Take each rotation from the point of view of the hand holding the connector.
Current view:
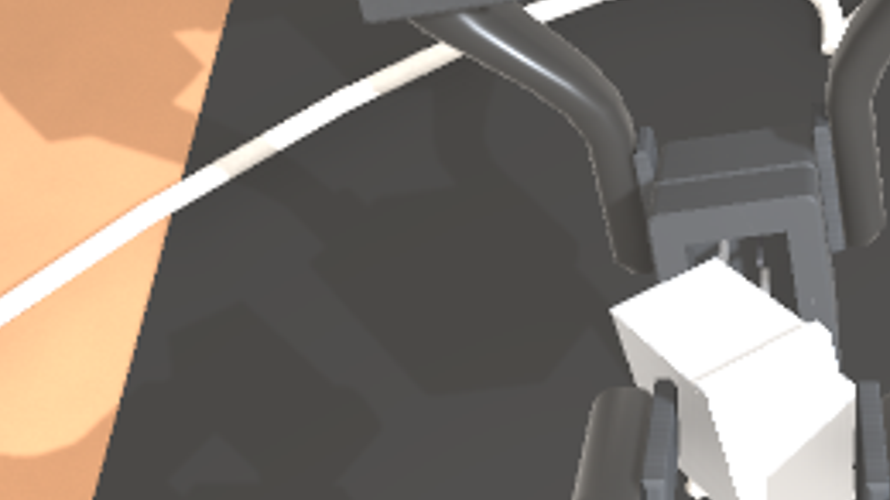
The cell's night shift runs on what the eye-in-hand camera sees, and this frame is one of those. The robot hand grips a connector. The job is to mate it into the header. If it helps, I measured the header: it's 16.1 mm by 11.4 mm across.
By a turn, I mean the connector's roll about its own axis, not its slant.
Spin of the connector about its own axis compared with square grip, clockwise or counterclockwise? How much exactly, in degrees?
Counterclockwise, 16°

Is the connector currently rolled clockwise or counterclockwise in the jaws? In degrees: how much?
Counterclockwise, 16°
